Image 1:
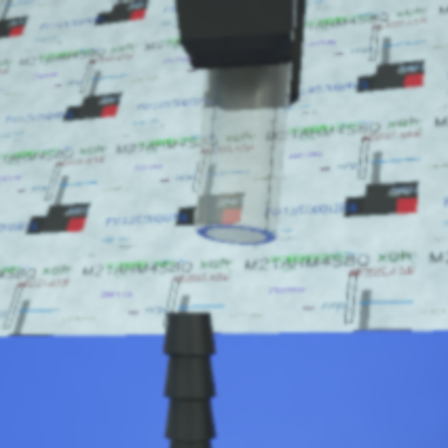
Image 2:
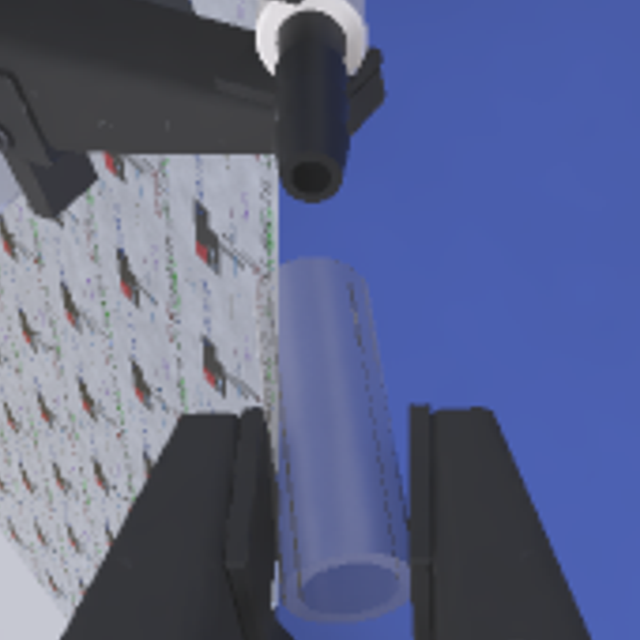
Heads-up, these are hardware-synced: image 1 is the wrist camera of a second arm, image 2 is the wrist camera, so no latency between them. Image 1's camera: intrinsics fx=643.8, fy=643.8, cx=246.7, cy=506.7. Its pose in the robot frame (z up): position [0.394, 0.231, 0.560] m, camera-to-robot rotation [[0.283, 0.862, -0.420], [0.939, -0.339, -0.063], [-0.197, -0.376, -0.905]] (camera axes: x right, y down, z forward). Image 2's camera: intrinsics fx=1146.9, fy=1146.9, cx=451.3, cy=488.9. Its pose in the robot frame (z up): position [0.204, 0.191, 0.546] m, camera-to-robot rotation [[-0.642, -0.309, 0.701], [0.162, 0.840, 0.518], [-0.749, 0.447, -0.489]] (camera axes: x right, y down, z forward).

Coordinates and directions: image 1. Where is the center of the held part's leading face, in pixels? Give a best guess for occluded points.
(236, 235)
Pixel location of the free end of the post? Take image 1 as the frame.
(189, 312)
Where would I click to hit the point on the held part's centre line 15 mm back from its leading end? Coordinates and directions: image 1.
(243, 133)
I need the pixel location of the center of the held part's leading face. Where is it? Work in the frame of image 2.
(311, 298)
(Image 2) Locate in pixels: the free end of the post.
(311, 177)
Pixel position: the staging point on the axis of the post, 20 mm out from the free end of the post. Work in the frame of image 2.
(310, 296)
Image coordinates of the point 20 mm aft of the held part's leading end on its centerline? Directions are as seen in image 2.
(329, 434)
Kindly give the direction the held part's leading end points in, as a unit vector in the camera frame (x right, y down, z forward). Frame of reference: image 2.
[-0.16, -0.81, 0.56]
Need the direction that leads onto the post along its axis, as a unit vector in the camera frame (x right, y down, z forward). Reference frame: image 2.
[-0.07, -0.79, 0.61]
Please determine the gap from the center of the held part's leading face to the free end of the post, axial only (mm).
11.7
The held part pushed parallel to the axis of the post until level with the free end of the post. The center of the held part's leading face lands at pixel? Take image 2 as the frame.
(311, 231)
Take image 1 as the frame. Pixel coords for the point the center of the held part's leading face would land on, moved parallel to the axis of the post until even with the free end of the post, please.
(235, 312)
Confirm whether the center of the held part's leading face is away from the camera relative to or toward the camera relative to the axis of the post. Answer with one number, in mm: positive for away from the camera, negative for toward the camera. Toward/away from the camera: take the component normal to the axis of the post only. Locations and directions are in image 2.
7.9
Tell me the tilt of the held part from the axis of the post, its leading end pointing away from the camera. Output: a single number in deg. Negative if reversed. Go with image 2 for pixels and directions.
-2.5
